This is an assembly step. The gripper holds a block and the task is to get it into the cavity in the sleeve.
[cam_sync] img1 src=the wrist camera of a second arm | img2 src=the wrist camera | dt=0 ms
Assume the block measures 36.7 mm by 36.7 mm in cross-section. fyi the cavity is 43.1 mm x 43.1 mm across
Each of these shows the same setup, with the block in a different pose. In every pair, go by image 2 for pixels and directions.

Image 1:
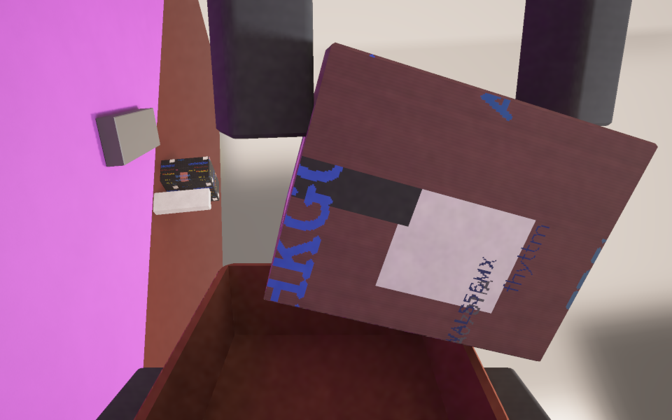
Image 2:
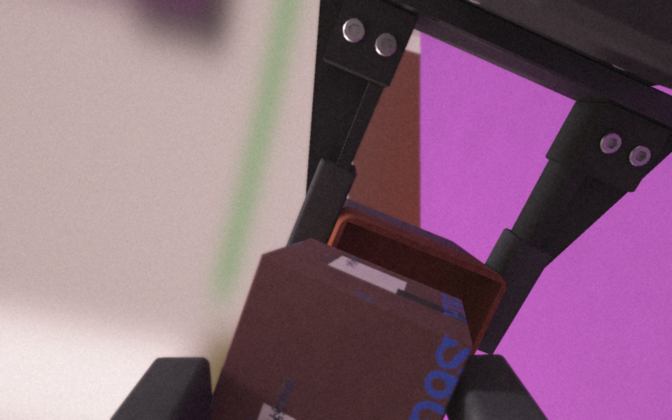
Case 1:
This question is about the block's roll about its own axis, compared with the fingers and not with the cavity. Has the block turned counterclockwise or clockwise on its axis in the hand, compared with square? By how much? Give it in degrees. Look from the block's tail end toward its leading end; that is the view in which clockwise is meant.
Clockwise, 21°
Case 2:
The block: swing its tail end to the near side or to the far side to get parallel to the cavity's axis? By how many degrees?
Far side, 10°
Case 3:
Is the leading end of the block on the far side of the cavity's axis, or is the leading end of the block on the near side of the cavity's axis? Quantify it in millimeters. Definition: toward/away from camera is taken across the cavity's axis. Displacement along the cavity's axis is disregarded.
Near side, 4 mm
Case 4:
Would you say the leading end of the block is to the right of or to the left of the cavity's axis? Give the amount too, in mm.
Left, 9 mm
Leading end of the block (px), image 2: [356, 339]
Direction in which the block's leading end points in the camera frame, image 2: [0.23, -0.03, 0.97]

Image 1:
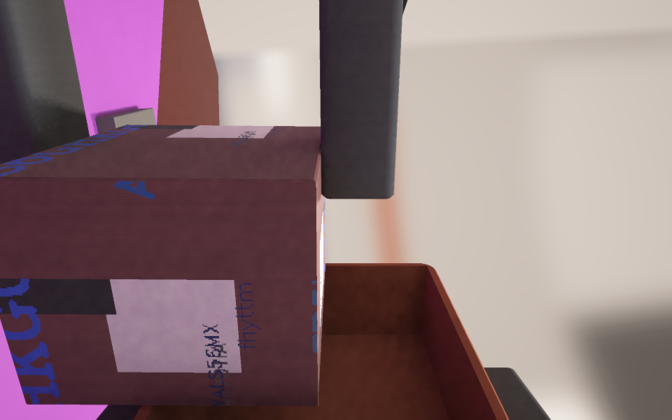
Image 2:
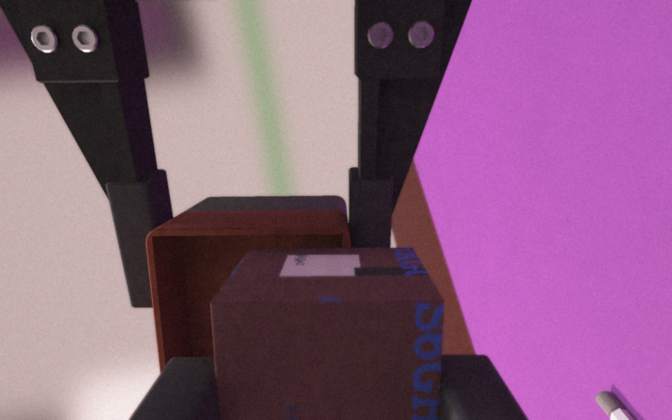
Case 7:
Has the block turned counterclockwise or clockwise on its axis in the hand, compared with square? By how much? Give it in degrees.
0°
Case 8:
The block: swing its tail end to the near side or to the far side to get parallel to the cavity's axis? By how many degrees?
Far side, 1°
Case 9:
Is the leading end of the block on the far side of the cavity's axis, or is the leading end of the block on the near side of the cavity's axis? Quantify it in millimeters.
Near side, 5 mm
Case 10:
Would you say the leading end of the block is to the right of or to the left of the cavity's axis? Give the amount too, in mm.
Right, 18 mm
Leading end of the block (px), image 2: [332, 323]
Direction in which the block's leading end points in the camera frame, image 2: [0.01, -0.20, 0.98]

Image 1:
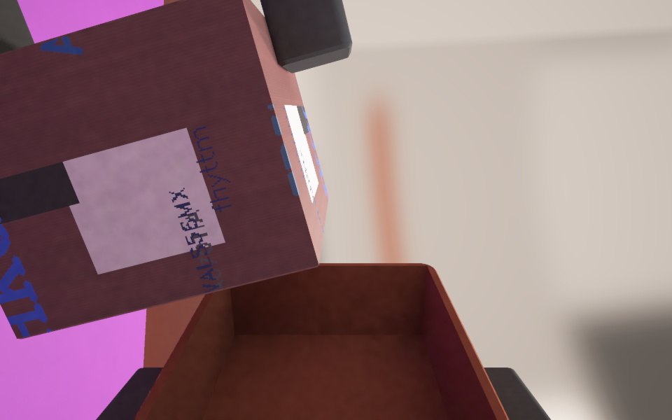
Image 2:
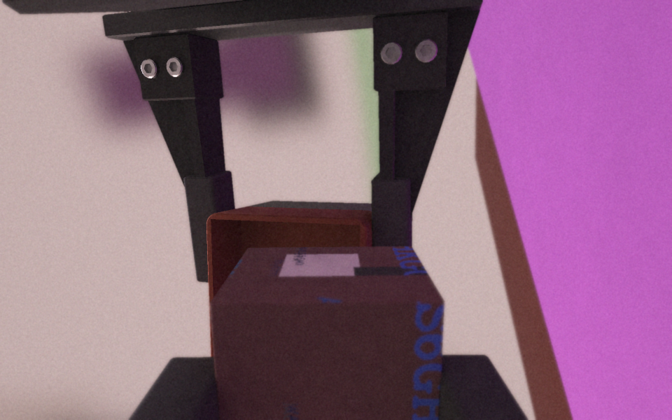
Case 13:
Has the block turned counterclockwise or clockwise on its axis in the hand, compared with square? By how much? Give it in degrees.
0°
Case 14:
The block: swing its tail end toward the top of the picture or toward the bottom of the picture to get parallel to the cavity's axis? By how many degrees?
Up, 6°
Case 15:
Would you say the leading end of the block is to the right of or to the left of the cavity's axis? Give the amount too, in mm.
Right, 18 mm
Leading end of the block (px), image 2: [331, 321]
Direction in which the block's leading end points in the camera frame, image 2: [0.00, -0.21, 0.98]

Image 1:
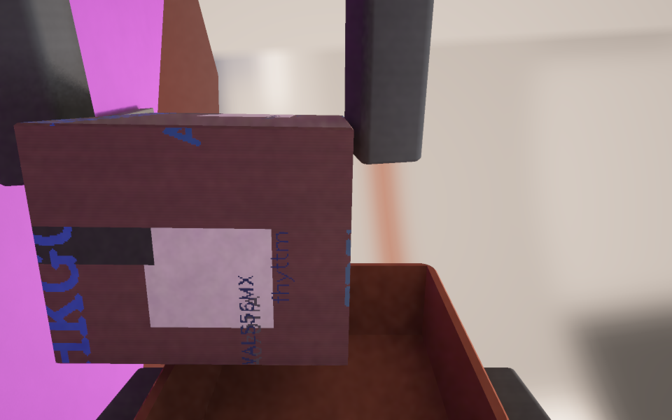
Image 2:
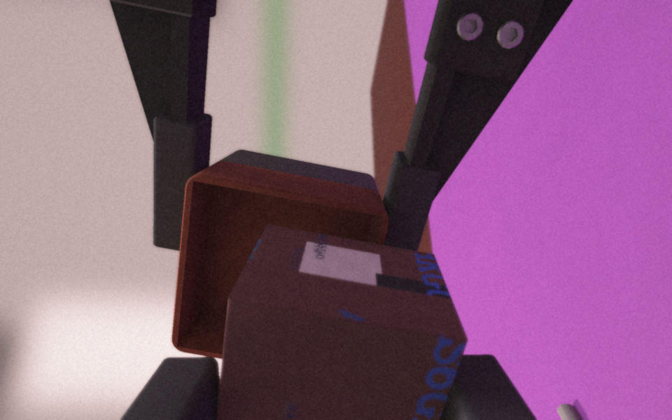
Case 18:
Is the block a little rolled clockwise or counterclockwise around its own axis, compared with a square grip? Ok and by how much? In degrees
Clockwise, 11°
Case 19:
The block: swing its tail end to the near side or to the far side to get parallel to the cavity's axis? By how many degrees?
Near side, 4°
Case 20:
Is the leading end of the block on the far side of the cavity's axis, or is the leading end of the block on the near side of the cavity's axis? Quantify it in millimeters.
Far side, 2 mm
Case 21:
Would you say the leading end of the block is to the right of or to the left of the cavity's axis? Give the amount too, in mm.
Right, 15 mm
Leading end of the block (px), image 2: [336, 309]
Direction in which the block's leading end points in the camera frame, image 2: [0.04, -0.34, 0.94]
